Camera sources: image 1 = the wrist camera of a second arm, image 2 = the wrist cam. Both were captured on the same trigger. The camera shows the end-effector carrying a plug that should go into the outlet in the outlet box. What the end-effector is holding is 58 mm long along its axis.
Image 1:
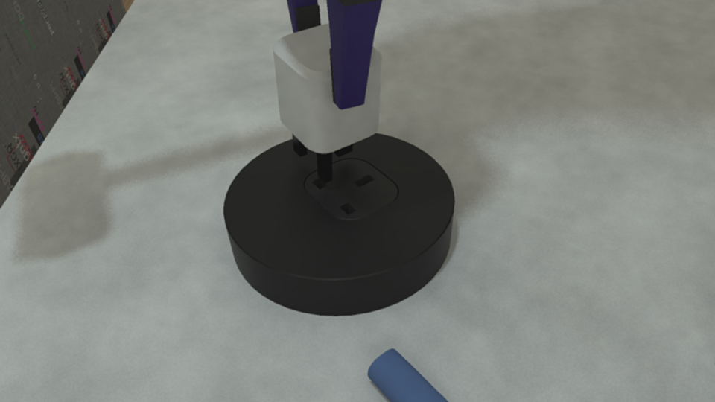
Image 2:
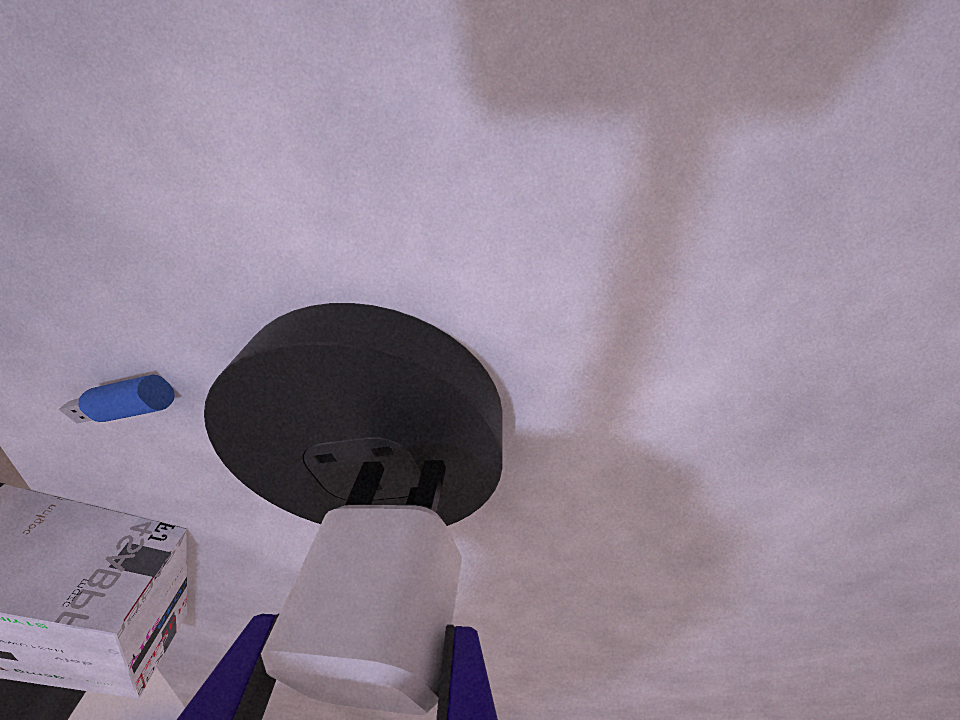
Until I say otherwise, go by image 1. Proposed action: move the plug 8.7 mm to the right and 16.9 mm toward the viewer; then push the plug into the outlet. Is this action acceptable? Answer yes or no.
No. Swing the plug's tail end 2 degrees to the left and 4 degrees away from the viewer, pivoting on its tip. Then make that move, and slide it straight in.
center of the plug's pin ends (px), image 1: (329, 158)
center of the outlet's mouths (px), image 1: (350, 186)
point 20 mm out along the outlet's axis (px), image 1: (348, 150)
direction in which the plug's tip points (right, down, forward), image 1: [-0.02, 0.72, 0.70]
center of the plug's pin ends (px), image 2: (413, 480)
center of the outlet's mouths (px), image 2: (364, 472)
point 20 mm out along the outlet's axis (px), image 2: (347, 524)
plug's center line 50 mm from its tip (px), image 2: (361, 654)
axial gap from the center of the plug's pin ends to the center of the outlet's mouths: 4.4 mm
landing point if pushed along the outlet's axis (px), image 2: (415, 469)
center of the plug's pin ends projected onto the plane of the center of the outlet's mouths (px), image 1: (330, 165)
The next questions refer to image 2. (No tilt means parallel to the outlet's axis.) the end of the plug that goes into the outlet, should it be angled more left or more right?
left
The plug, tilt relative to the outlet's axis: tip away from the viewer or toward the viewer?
toward
